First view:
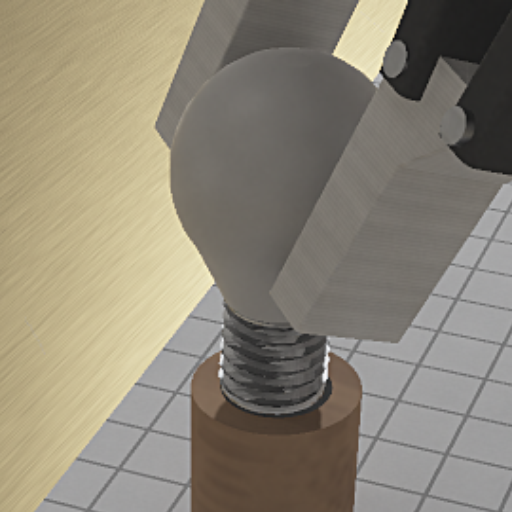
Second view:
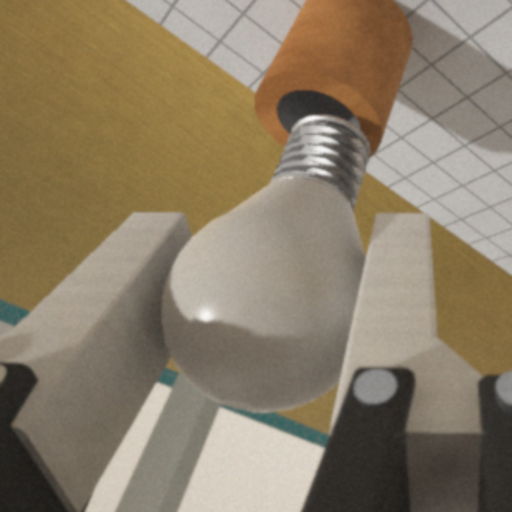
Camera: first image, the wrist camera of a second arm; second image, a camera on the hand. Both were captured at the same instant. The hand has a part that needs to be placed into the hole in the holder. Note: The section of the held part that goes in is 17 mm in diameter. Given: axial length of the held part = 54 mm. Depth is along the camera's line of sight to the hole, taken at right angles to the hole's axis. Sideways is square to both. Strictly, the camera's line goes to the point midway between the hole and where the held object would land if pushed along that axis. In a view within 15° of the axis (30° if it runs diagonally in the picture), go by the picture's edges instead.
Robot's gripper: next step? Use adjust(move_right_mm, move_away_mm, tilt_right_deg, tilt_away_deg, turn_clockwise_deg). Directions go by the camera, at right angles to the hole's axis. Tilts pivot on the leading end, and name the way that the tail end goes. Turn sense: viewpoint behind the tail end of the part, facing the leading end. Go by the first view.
adjust(0.6, 4.1, -2, 1, 0)
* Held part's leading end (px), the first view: (272, 385)
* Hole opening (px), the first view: (276, 385)
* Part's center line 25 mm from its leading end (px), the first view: (282, 246)
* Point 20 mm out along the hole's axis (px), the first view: (280, 275)
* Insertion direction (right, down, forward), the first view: [0.02, 0.77, 0.63]
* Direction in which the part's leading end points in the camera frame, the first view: [-0.01, 0.76, 0.65]
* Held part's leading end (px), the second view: (332, 141)
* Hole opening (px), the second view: (318, 122)
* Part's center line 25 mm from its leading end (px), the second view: (296, 241)
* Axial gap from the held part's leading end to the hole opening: 2.8 mm
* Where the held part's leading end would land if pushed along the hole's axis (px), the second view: (336, 132)
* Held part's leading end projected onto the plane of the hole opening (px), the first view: (271, 400)
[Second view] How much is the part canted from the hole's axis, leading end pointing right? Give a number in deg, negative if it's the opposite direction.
-1
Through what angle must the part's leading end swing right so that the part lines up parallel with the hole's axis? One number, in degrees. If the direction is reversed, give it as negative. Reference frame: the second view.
1
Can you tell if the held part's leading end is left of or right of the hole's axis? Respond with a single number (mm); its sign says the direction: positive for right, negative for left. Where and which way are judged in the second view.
4.1
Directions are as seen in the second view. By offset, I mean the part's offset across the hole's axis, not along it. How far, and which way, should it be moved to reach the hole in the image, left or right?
4.1 mm left
